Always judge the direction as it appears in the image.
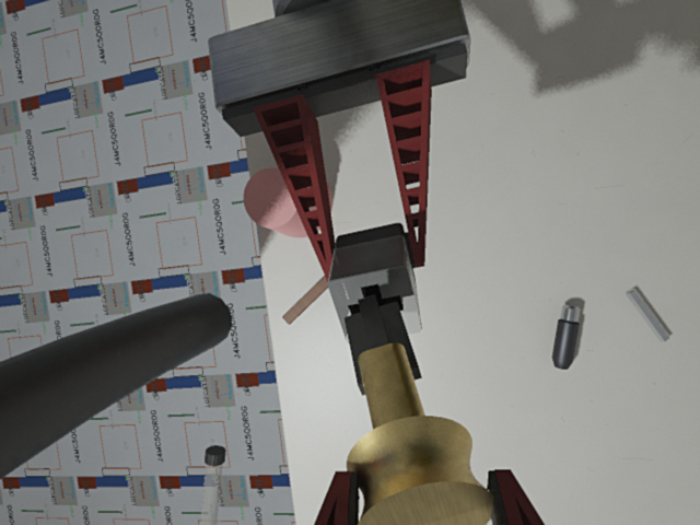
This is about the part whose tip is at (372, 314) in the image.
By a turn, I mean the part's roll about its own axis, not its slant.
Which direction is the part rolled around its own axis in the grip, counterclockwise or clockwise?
counterclockwise
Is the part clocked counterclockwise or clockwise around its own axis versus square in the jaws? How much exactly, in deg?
counterclockwise, 10°
